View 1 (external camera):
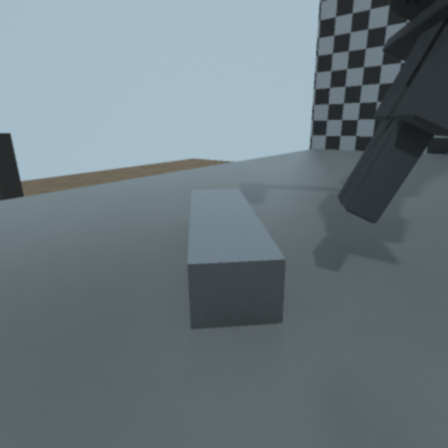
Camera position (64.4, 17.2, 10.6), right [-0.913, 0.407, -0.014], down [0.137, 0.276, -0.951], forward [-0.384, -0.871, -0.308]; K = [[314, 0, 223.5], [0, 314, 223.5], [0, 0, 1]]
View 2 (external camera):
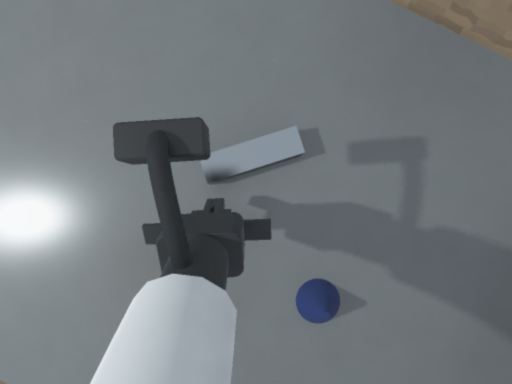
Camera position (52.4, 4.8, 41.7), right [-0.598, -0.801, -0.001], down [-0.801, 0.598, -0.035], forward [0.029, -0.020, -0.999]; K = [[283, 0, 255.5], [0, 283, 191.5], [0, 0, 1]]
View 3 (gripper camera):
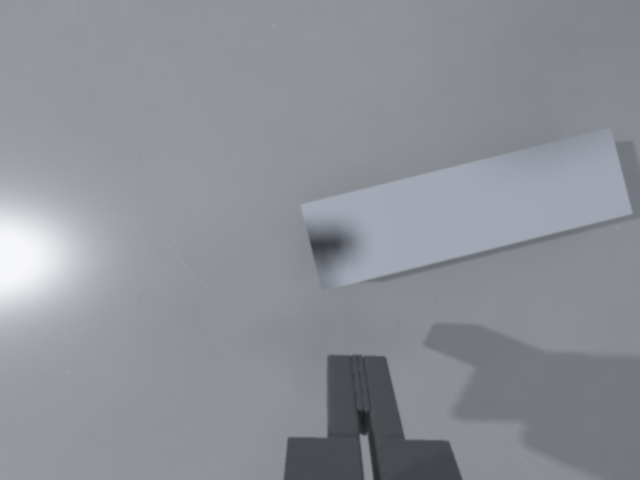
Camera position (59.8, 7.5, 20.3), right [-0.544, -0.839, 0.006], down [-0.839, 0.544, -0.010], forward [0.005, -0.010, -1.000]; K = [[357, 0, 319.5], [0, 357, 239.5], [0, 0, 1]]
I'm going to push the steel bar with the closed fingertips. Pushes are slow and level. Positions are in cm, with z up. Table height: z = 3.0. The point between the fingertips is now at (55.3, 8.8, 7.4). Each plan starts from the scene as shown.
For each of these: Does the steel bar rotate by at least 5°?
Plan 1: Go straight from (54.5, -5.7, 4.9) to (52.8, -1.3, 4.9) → Yes
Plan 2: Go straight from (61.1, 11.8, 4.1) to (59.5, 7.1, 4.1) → No
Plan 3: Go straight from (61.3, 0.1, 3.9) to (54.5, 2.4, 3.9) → Yes
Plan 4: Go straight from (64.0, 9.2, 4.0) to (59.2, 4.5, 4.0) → Yes
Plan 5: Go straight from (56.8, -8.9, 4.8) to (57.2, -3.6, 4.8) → No
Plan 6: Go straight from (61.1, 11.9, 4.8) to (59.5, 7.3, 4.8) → No
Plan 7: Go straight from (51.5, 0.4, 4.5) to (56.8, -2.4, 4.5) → Yes
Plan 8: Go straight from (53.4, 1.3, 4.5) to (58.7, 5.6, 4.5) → Yes
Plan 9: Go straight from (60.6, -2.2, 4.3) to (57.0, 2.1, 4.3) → Yes
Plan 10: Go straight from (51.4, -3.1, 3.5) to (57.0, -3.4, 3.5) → Yes
